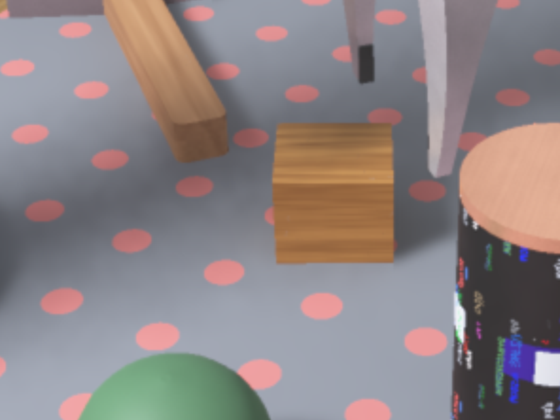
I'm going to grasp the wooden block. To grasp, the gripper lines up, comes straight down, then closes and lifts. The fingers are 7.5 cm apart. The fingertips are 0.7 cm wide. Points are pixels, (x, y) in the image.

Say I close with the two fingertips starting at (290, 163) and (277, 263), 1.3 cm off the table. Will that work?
Yes.
